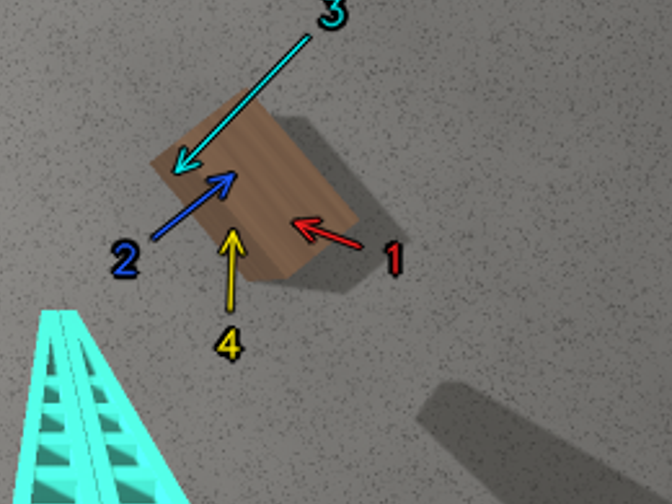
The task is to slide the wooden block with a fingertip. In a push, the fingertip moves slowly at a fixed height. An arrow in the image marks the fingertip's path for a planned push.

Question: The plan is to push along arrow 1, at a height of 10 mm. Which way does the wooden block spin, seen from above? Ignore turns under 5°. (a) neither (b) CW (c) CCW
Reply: a
